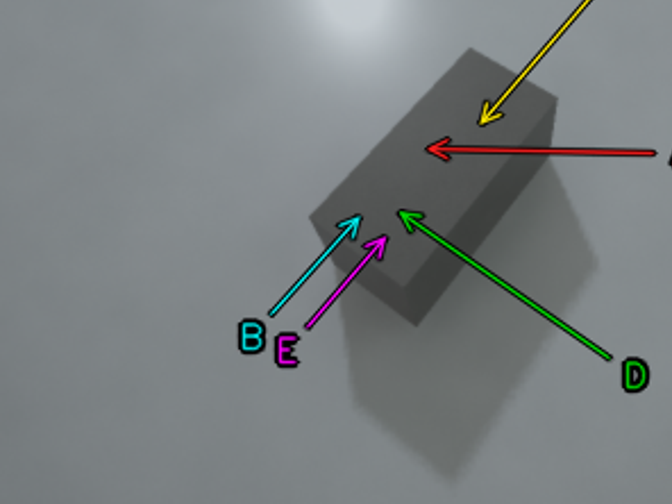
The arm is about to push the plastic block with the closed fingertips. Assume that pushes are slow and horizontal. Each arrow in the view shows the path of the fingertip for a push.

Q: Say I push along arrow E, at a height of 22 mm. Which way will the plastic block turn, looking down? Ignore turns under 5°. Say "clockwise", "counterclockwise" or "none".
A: none
